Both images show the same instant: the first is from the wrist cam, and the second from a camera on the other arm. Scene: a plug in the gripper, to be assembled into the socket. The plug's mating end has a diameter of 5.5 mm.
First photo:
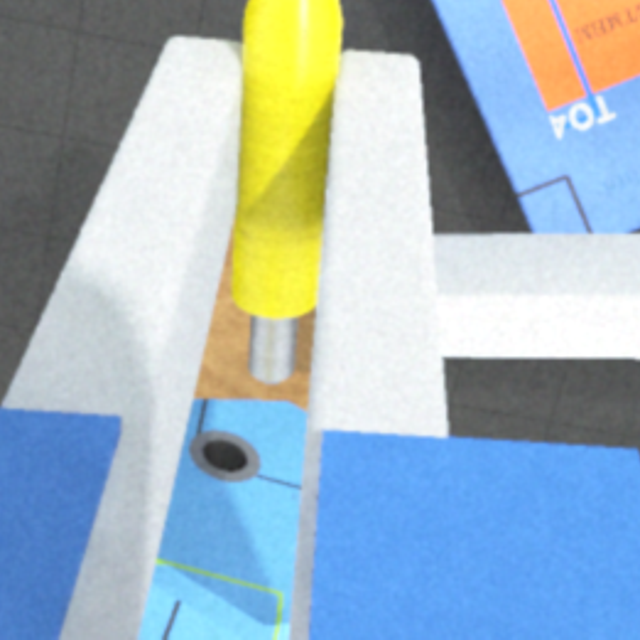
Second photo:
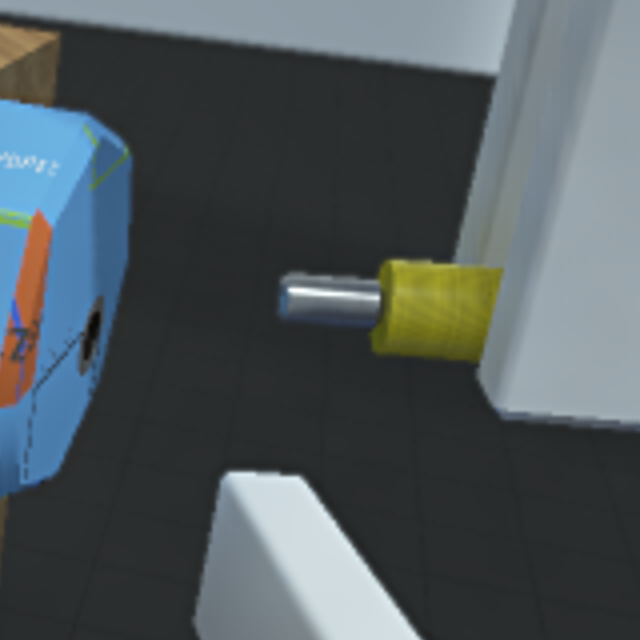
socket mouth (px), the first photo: [225, 455]
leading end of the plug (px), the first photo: [270, 372]
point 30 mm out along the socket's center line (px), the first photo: [297, 262]
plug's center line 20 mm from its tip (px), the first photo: [280, 223]
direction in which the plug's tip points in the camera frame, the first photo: [-0.09, 0.93, 0.36]
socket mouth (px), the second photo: [91, 335]
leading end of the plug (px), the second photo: [278, 298]
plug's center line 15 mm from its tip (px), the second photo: [419, 309]
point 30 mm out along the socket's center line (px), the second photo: [348, 395]
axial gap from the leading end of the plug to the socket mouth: 20.4 mm
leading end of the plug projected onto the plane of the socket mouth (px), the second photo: [101, 260]
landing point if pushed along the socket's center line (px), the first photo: [219, 507]
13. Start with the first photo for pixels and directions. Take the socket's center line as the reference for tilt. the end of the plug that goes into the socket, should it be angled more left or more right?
left
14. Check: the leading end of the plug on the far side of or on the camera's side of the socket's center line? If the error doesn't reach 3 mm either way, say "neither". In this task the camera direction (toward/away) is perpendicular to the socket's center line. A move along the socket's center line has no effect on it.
camera's side
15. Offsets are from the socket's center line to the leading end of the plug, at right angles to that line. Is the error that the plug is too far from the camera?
No
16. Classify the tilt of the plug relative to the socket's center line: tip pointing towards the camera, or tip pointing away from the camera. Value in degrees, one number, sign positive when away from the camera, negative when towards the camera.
4
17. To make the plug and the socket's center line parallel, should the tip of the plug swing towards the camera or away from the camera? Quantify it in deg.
4° towards
